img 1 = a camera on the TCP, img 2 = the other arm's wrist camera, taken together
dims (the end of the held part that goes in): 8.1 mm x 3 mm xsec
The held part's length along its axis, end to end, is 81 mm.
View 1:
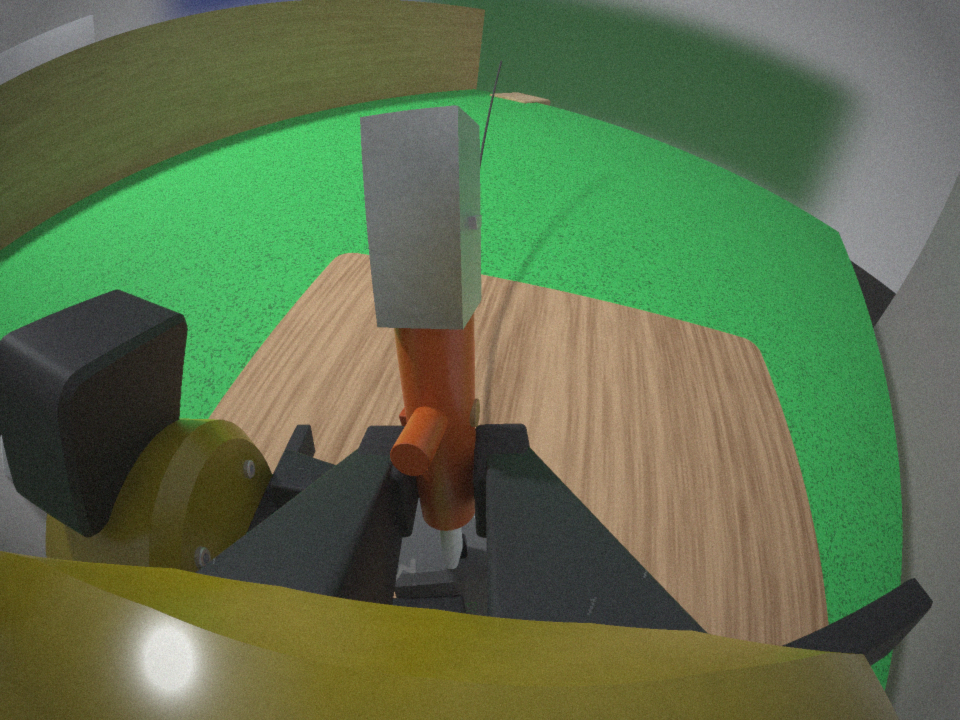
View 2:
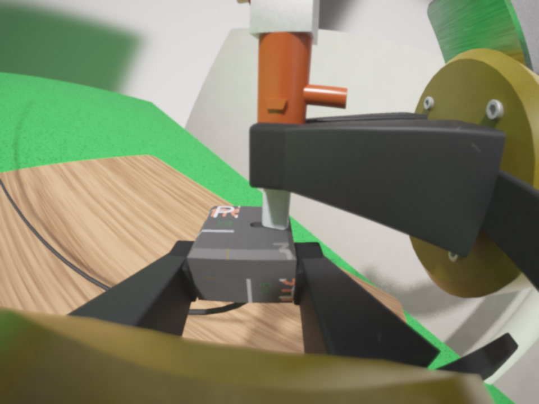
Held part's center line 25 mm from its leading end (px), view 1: (445, 466)
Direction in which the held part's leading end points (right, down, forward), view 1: [0.02, 0.92, 0.39]
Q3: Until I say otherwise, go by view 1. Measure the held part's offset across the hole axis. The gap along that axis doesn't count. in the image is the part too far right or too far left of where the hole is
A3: too far left
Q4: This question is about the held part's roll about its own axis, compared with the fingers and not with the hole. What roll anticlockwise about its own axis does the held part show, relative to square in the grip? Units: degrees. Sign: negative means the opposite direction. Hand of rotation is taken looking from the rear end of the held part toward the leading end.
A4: -9
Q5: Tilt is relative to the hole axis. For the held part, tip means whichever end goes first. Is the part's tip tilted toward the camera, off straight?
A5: No.
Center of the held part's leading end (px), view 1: (453, 555)
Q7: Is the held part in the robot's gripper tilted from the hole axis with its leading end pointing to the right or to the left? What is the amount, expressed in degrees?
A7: 0°
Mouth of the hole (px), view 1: (459, 545)
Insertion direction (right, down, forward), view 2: [0.00, 0.91, 0.41]
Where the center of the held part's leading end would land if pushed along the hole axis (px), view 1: (453, 557)
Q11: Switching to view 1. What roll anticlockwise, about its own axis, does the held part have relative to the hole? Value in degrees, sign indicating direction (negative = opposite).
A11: -18
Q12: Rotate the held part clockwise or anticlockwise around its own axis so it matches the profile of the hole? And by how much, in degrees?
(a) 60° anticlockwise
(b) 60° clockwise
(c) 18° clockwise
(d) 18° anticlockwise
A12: d
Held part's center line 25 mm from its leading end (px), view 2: (279, 143)
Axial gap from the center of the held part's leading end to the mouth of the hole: 0.5 mm
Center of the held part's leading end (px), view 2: (274, 226)
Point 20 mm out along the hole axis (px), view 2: (262, 161)
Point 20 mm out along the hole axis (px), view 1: (453, 475)
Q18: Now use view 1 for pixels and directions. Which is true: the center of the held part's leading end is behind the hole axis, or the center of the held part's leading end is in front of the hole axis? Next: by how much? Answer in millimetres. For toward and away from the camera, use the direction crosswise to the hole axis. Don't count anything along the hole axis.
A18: 3.5 mm in front
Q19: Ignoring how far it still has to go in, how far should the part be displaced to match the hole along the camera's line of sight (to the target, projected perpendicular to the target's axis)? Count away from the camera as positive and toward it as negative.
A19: +3.5 mm
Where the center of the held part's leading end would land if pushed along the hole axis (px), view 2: (274, 227)
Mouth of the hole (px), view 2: (263, 224)
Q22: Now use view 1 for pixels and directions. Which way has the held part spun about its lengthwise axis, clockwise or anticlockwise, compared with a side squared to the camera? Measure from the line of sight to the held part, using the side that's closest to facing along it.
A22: Clockwise
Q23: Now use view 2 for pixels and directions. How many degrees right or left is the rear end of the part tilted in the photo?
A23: 3° right.
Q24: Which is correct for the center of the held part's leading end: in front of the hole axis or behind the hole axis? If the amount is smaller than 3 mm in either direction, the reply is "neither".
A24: neither
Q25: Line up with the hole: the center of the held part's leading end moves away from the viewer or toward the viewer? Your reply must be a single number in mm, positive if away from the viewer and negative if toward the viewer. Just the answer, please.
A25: 1.7
